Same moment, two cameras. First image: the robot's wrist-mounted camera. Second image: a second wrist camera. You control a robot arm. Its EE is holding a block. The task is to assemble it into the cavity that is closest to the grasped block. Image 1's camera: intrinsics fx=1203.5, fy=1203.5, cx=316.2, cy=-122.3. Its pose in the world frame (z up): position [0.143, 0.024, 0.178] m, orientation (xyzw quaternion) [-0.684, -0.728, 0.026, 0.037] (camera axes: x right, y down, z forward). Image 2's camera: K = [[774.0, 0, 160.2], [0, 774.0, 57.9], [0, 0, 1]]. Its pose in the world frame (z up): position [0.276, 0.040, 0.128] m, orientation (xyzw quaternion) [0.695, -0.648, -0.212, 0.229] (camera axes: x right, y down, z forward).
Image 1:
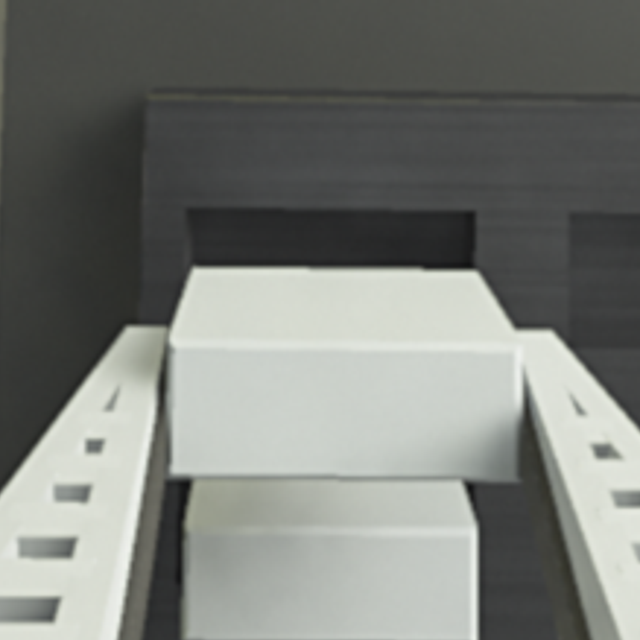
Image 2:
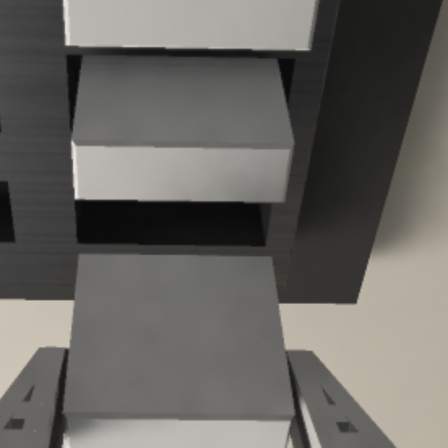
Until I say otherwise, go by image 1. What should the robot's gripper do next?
It's lined up and straight, so guide it straight in.
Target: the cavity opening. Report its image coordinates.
[329, 277]
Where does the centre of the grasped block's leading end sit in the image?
[334, 323]
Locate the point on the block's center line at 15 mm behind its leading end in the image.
[339, 369]
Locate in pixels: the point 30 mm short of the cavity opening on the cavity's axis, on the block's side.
[339, 357]
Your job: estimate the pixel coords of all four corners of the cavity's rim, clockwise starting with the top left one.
[185, 206], [475, 210], [475, 347], [181, 344]
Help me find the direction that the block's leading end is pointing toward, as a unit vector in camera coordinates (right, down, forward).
[-0.02, 0.09, 1.00]
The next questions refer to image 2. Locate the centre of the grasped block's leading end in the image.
[174, 275]
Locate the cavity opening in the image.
[173, 215]
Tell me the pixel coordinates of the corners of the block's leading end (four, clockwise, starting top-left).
[83, 253], [267, 256], [260, 296], [85, 294]
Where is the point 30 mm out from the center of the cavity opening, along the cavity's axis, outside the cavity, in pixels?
[176, 376]
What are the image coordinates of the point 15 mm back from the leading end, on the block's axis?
[175, 362]
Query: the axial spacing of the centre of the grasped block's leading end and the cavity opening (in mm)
13.8
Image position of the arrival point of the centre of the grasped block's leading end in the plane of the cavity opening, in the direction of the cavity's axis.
[172, 209]
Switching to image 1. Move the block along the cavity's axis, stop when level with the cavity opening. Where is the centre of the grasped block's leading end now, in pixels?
[330, 289]
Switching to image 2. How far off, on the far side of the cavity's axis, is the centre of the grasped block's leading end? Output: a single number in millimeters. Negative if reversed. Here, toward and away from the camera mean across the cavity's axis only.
-1.4
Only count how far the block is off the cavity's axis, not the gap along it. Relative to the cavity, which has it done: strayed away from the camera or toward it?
toward
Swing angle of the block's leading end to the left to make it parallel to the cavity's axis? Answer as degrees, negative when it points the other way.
0
